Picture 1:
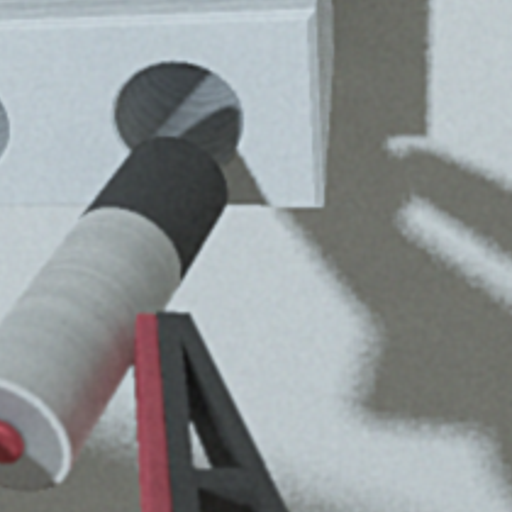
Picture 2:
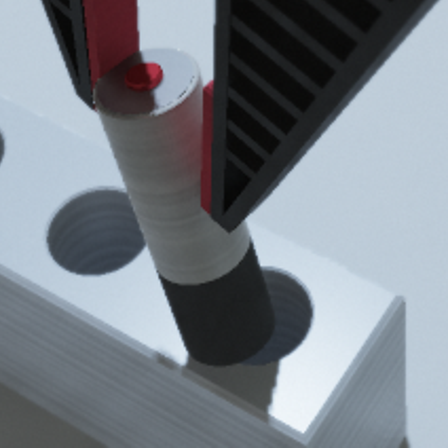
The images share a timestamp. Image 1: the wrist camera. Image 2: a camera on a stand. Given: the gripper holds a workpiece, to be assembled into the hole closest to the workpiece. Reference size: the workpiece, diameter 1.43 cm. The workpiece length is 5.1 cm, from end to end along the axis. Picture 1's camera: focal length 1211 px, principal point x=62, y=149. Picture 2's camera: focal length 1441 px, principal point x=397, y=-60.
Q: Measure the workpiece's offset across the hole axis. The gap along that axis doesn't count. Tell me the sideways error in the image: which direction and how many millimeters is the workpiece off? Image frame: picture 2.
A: Left, 5 mm
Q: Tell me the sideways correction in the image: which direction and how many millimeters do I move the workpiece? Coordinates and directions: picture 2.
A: Right, 5 mm
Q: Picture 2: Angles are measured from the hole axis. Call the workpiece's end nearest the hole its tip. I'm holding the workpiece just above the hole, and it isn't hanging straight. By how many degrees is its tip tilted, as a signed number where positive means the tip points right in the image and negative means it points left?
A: 6°
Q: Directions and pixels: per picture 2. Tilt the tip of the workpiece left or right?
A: Left
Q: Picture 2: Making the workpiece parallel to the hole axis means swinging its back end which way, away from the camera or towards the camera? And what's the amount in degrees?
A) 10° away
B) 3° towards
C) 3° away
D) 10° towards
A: D
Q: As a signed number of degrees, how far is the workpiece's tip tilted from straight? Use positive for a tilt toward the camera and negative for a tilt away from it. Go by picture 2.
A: +10°
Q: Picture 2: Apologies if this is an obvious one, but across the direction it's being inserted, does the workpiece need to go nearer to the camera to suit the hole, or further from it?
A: further
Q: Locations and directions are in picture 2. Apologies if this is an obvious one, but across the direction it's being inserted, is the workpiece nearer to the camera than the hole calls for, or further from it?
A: nearer
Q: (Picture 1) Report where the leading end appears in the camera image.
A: x=175, y=183
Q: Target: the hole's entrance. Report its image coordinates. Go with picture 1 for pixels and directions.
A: x=178, y=121
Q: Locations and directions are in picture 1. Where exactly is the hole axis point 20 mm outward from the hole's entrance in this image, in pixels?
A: x=154, y=207
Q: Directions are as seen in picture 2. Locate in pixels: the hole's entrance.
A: x=258, y=314
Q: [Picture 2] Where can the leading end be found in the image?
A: x=229, y=329
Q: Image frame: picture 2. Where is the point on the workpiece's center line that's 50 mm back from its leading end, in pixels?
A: x=145, y=80
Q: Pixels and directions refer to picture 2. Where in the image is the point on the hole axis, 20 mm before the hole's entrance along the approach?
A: x=247, y=240
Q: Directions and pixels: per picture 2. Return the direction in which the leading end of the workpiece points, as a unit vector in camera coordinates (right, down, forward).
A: [0.15, 0.81, 0.57]
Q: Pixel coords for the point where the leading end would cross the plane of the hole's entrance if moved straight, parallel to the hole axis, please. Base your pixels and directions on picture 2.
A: x=232, y=346
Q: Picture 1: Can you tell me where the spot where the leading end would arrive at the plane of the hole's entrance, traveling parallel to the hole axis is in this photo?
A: x=180, y=163
